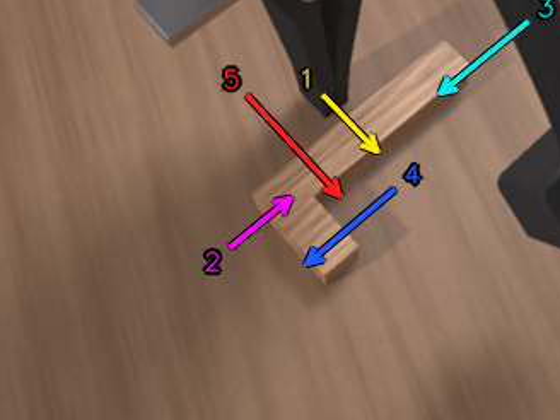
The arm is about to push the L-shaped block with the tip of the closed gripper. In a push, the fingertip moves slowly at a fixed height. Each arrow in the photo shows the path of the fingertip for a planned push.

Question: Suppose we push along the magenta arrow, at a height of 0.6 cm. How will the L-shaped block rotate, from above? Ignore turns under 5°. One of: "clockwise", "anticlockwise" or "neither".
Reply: neither
